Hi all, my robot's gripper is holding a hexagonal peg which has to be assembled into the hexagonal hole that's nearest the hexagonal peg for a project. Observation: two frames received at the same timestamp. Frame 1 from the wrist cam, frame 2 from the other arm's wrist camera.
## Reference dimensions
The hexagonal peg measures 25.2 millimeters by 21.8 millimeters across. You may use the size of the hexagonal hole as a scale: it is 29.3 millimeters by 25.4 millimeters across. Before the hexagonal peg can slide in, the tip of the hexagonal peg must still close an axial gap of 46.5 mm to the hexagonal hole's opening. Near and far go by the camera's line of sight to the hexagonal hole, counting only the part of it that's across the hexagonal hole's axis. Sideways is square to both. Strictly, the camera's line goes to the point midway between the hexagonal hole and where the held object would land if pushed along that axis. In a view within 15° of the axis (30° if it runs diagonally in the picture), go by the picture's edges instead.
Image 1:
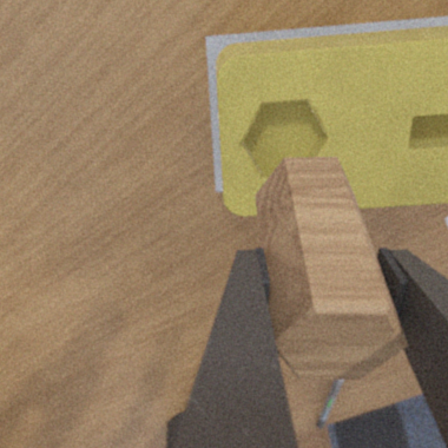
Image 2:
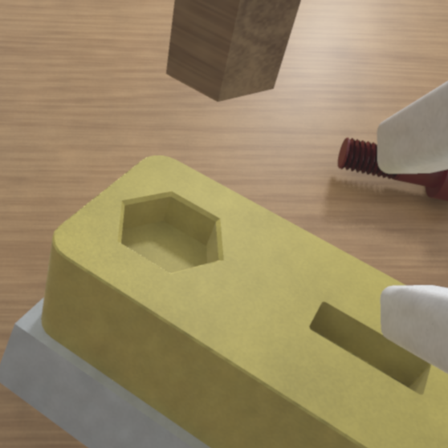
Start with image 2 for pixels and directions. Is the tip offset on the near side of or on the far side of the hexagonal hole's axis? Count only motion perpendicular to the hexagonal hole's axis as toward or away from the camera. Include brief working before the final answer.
Image 2: tip at (220, 65), hexagonal hole at (171, 229)
Image 1: tip at (304, 192), hexagonal hole at (285, 142)
Let g be the gap along the axis, d the offset away from image 2's camera, and s the offset to the right in image 2
s ≈ -1.0 mm
In image 2 it looks 35.7 mm out along the axis: 0.75 g + 0.66 d = 35.7
In image 1 it looks 13.5 mm out along the axis: 0.32 g - 0.94 d + 0.09 s = 13.5
Solving: g = 46.4 mm, d = 1.3 mm
Answer: far side
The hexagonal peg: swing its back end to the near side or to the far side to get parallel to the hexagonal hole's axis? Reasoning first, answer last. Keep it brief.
If it were straight, the hexagonal peg would be seen about 65° from end-on
It's seen about 53° from end-on
Its back end leans 65 - 53 = 12° to the near side, so its tip points to the far side
Answer: far side
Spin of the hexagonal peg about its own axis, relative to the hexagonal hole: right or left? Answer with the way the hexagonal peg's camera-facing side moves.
left
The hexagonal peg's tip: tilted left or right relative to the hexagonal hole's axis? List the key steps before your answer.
Tip at (220, 65)
10 mm back along its center line: (229, 23)
If it were straight, that would be at (235, 20)
The difference has a component of 4.6 px left
At about 5.1 px/mm, that's 4.6 / 5.1 = 0.9 mm
Its back end leans asin(0.9 / 10) = 5° that way, so its tip points right
Answer: right
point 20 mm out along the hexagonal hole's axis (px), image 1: (293, 161)
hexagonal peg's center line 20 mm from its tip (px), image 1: (316, 244)
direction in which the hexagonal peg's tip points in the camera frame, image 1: [0.02, -0.70, 0.72]
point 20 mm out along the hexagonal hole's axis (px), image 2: (191, 169)
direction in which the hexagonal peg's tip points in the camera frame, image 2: [-0.07, 0.60, 0.80]
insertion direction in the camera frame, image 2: [-0.21, 0.71, 0.67]
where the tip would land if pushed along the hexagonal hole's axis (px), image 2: (168, 224)
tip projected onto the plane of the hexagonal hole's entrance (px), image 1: (280, 139)
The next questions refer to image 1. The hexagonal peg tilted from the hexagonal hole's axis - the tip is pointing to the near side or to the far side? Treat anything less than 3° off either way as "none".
near side
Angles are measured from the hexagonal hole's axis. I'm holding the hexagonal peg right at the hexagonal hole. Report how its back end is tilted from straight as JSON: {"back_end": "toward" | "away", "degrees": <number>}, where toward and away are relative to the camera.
{"back_end": "away", "degrees": 11}
